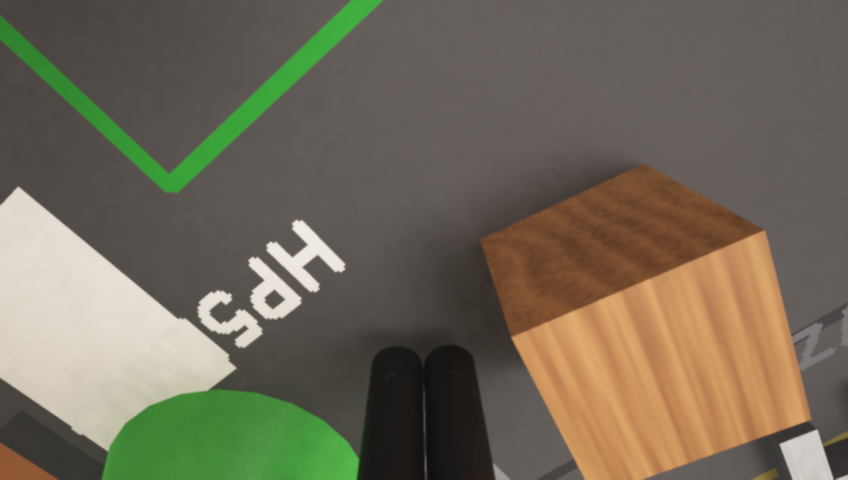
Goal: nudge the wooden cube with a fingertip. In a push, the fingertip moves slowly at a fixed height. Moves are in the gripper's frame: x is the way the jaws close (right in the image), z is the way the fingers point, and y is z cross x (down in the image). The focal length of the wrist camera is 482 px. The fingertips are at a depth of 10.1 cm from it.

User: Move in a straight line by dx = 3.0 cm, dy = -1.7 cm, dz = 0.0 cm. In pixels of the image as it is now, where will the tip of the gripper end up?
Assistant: (574, 301)

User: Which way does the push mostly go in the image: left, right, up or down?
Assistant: right

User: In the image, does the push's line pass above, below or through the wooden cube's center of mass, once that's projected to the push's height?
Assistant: Through it

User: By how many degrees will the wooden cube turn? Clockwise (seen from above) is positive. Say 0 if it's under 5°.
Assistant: 0
